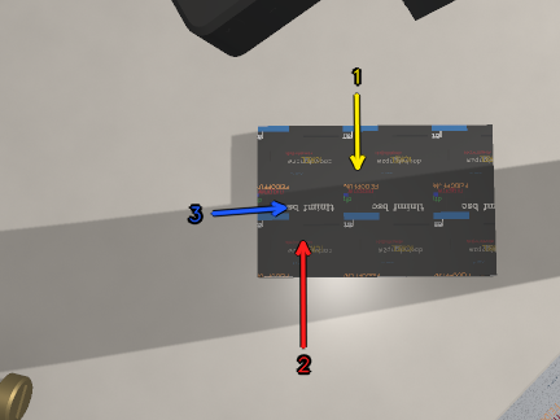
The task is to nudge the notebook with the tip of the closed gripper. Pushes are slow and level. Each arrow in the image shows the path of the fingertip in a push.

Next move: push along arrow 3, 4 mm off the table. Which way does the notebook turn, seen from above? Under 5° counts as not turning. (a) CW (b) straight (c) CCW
b
